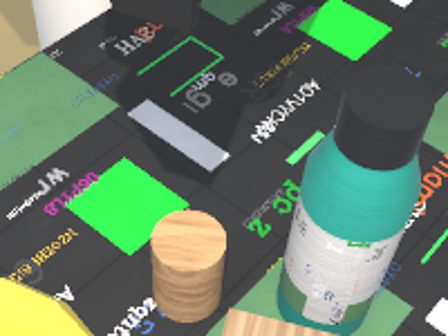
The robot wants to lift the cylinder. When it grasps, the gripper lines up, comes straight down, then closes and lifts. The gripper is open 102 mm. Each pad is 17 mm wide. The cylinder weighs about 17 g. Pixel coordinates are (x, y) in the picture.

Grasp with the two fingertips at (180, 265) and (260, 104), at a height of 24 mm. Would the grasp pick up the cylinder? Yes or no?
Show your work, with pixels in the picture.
Way in: a finger hits the cylinder at (200, 249).
Answer: No
